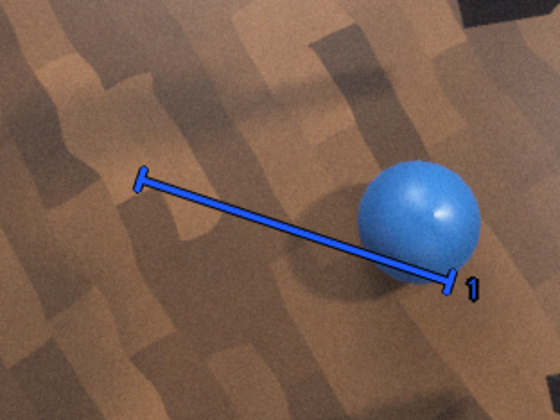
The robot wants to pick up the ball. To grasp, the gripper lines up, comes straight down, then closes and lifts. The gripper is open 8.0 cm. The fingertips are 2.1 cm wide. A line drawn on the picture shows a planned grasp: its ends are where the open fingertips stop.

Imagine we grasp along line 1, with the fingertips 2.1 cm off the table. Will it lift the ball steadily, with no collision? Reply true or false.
false
